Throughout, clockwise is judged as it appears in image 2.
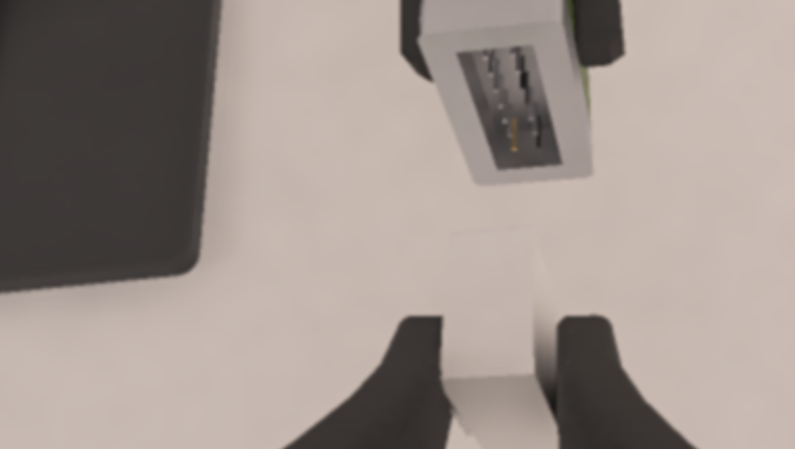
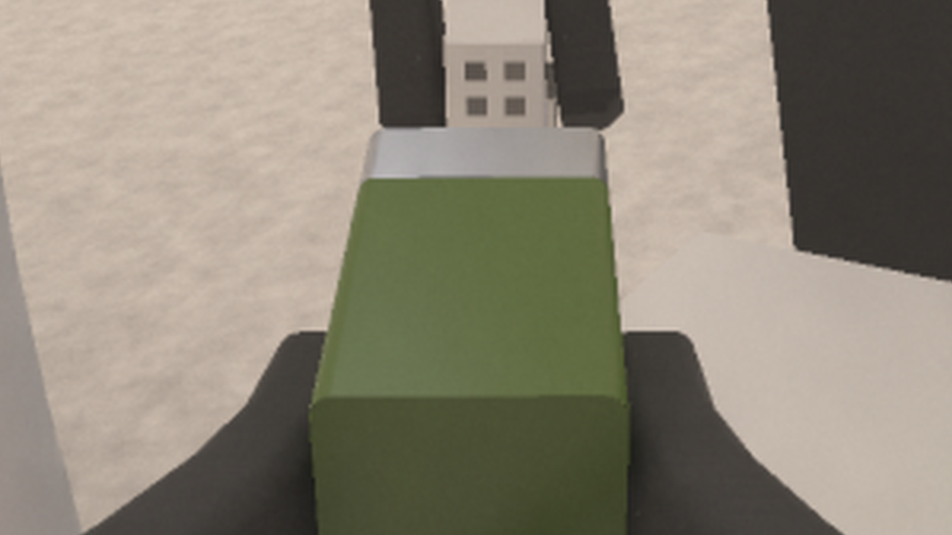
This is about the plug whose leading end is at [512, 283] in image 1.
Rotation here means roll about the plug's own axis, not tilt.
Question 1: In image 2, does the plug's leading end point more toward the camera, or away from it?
Toward

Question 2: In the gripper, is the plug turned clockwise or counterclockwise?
Clockwise

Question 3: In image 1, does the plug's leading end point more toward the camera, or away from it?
Away

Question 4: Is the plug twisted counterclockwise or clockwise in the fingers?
Clockwise
